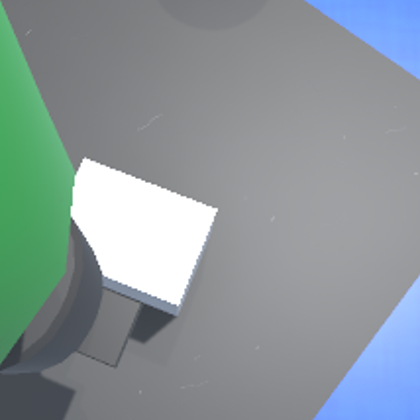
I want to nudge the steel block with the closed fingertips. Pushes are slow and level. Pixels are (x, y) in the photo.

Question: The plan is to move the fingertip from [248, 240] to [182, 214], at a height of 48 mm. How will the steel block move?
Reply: It slides, and turns counterclockwise by about 10° (seen from above).
